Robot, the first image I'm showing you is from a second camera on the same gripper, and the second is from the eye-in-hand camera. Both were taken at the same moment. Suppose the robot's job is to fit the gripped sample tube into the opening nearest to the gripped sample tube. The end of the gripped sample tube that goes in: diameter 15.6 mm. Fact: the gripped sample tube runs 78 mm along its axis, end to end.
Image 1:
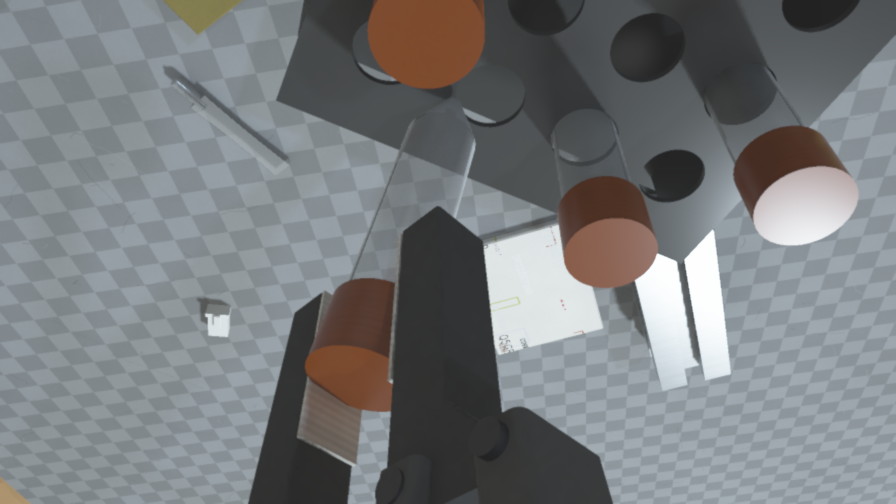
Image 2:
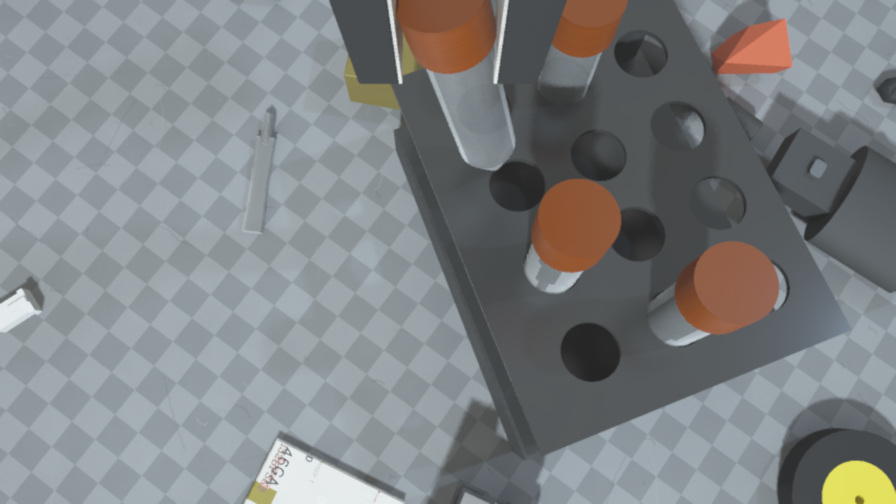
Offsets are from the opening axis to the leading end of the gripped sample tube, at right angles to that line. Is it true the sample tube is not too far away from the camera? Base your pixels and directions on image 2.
No

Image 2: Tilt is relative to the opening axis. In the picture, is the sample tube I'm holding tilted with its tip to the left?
No

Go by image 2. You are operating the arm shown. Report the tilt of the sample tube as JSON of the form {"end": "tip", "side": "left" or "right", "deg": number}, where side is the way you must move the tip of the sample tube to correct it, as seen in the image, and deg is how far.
{"end": "tip", "side": "left", "deg": 12}

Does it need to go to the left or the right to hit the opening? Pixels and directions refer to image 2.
right

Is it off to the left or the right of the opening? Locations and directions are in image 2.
left
